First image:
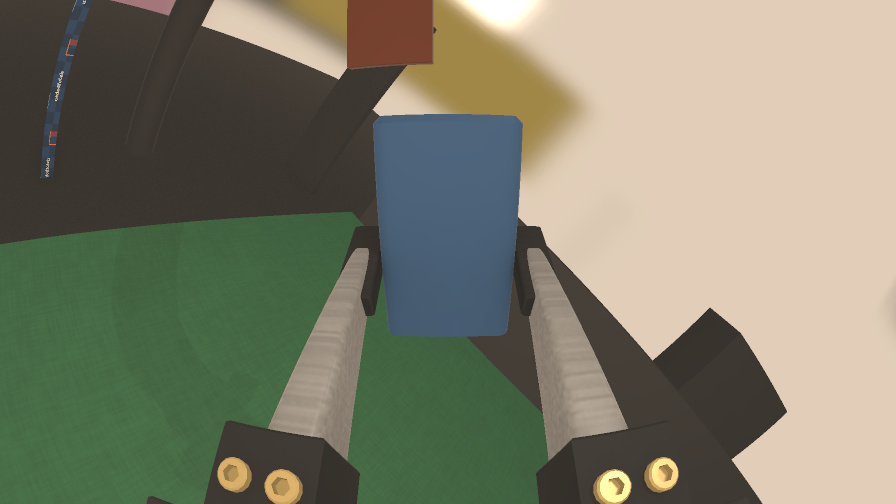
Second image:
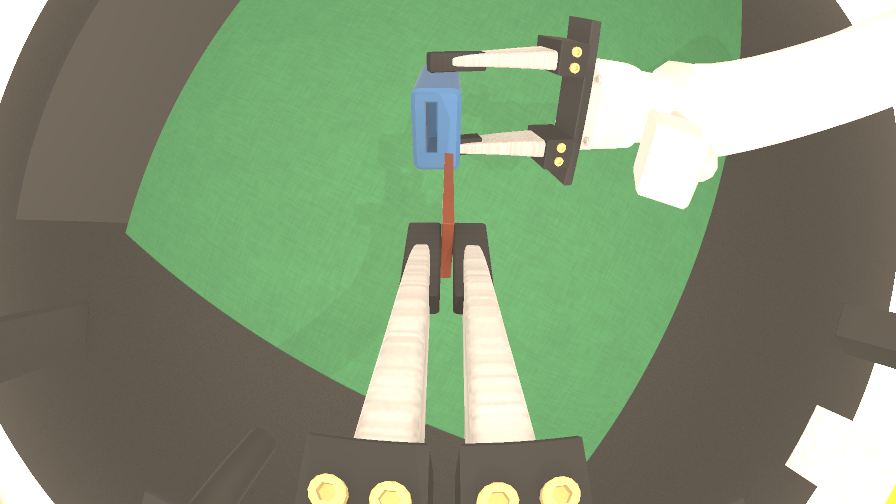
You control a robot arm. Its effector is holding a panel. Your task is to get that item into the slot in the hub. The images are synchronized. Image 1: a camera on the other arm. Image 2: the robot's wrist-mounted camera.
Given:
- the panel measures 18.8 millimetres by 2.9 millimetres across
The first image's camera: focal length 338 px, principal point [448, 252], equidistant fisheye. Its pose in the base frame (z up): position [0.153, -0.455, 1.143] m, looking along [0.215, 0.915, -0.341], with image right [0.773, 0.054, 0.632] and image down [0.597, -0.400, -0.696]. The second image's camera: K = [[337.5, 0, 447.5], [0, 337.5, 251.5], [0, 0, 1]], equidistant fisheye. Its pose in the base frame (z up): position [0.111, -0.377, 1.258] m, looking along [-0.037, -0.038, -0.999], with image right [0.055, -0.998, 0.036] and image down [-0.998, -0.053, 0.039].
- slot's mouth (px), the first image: [453, 114]
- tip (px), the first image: [390, 65]
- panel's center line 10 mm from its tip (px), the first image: [390, 23]
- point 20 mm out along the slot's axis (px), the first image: [453, 33]
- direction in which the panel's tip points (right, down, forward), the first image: [0.00, 0.92, 0.40]
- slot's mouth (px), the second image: [431, 128]
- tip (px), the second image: [447, 177]
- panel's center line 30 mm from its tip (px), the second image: [447, 229]
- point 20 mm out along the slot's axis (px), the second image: [428, 151]
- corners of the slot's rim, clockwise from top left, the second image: [425, 102], [436, 102], [436, 152], [426, 152]
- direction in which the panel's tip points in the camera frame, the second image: [0.01, -0.66, 0.75]
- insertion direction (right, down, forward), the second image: [0.01, -0.66, 0.75]
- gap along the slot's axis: 11.4 mm
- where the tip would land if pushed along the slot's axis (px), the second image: [448, 162]
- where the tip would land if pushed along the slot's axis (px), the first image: [390, 115]

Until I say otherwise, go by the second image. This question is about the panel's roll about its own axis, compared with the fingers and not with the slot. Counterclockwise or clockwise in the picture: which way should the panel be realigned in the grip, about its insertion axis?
counterclockwise

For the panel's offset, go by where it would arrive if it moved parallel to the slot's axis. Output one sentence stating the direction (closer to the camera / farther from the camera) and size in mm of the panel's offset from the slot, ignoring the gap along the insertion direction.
The panel is 13.5 mm farther from the camera.

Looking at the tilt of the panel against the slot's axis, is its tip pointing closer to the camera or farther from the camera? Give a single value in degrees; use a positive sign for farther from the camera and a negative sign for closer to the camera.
-0.1

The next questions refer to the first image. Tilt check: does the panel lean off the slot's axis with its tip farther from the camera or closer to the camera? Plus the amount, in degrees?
0.0 deg
